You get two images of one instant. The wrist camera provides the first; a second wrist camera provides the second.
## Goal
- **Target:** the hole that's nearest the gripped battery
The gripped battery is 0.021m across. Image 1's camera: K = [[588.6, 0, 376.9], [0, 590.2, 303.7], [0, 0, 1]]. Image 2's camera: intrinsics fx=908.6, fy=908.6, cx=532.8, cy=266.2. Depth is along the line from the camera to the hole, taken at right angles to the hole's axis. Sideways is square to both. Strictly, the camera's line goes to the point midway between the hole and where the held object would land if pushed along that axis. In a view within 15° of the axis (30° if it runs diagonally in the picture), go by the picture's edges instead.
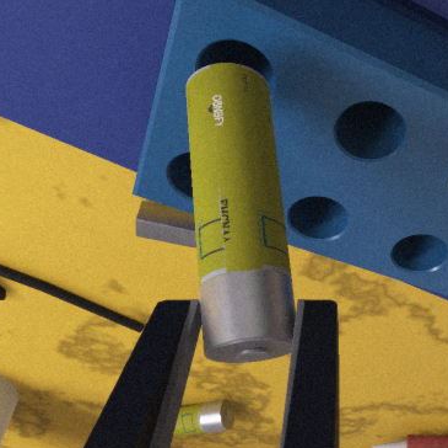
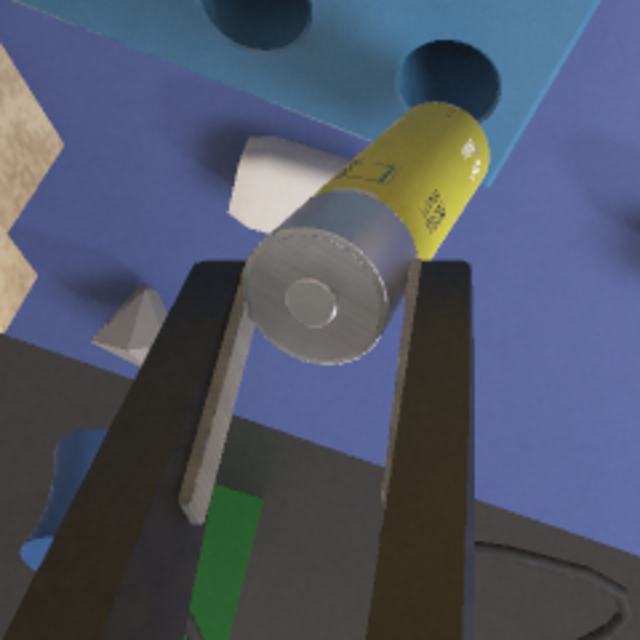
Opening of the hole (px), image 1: (236, 77)
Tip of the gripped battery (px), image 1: (228, 90)
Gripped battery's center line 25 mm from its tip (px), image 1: (236, 174)
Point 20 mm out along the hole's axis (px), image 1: (226, 121)
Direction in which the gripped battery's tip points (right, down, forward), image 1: [-0.15, -0.94, 0.30]
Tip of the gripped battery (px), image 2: (439, 151)
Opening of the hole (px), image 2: (448, 86)
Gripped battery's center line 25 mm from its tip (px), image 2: (405, 191)
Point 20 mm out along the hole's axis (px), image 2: (441, 140)
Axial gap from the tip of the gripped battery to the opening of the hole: 15.2 mm
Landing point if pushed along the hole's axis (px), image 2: (445, 110)
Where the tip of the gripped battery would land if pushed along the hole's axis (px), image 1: (236, 57)
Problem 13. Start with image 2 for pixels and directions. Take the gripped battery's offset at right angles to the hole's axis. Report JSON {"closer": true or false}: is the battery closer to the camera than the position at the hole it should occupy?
{"closer": false}
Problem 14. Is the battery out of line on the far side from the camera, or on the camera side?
On the far side from the camera, 6.2 mm.
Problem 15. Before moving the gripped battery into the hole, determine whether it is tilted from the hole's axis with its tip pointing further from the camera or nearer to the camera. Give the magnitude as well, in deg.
Further, 17.0°
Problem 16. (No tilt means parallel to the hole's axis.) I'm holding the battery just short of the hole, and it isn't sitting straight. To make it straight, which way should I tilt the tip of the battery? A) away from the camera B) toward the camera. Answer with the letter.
B
